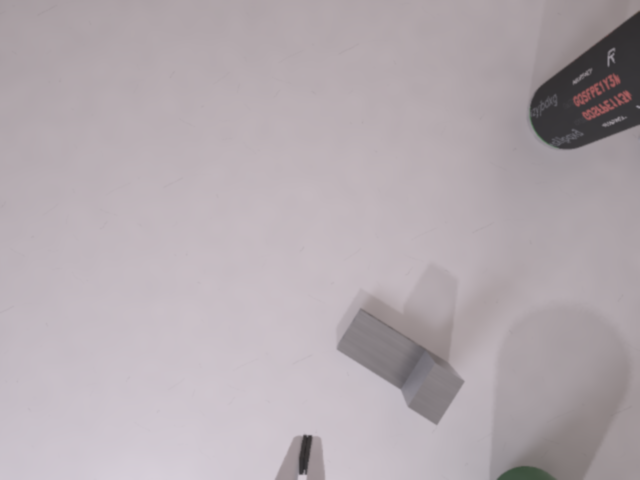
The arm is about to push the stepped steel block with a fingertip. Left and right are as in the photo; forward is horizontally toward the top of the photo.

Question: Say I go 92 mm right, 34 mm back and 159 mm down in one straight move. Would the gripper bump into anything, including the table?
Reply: Yes
